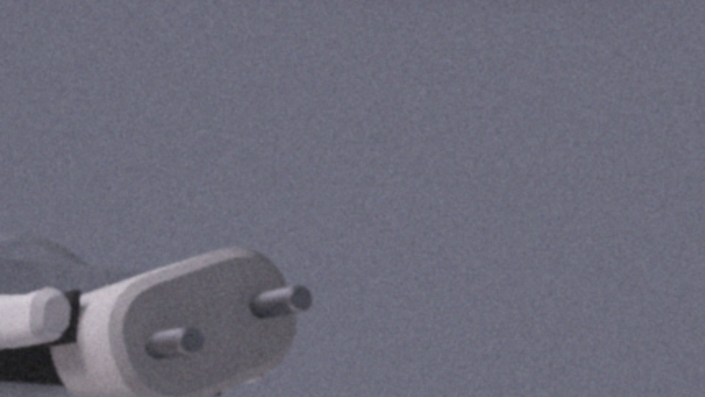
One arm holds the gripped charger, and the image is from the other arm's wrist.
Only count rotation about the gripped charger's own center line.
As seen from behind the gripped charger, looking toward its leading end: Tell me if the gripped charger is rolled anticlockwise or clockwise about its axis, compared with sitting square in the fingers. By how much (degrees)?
Clockwise, 25.2 deg
